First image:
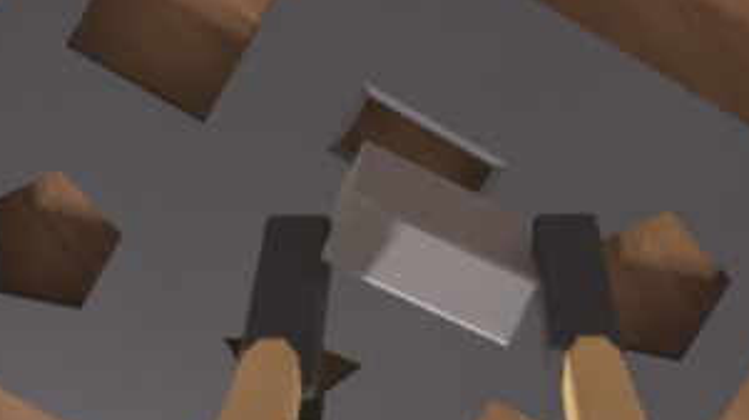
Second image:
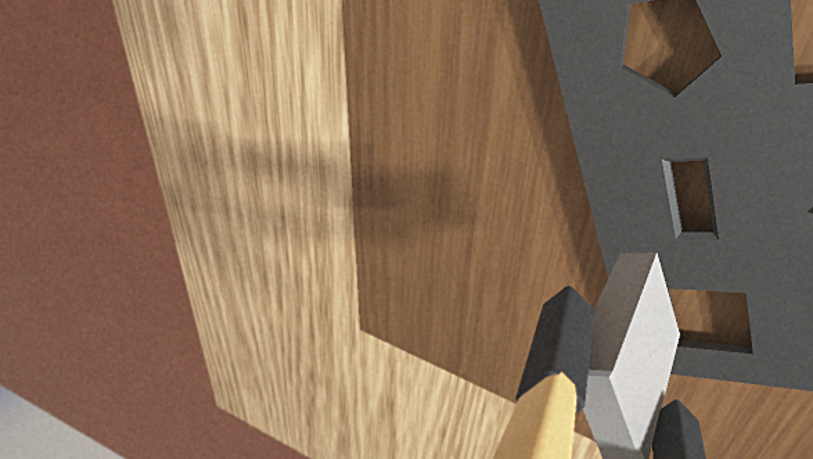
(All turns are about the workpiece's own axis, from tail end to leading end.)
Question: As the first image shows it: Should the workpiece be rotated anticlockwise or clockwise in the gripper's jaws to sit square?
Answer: Anticlockwise
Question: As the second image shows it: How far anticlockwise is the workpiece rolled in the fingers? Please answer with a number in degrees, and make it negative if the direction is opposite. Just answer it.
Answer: -26
